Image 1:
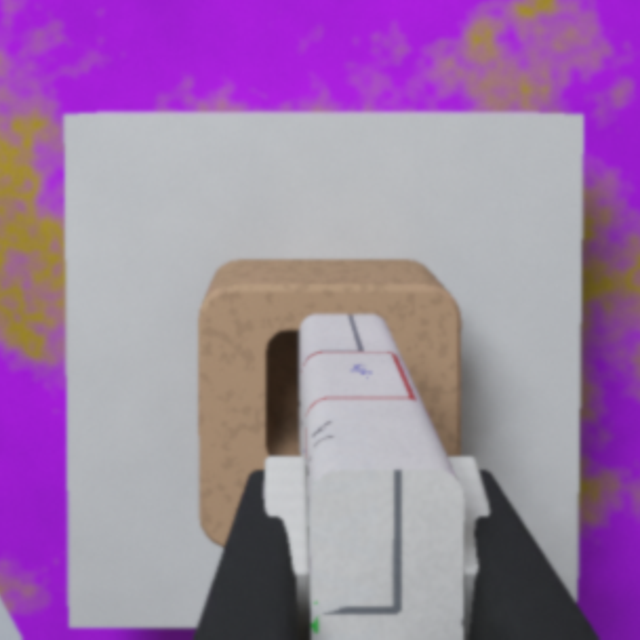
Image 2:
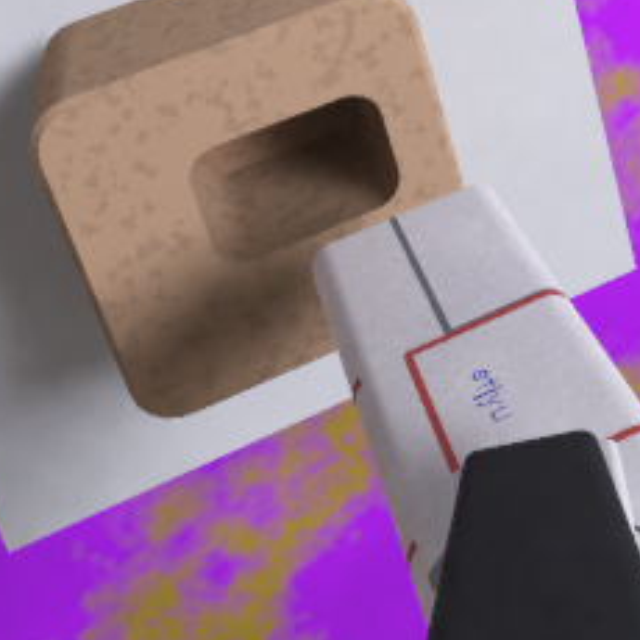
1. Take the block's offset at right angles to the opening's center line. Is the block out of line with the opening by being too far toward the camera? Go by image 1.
Yes
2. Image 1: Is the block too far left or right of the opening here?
right
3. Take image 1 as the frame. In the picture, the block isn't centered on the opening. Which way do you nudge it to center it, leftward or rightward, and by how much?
Leftward, 7 mm
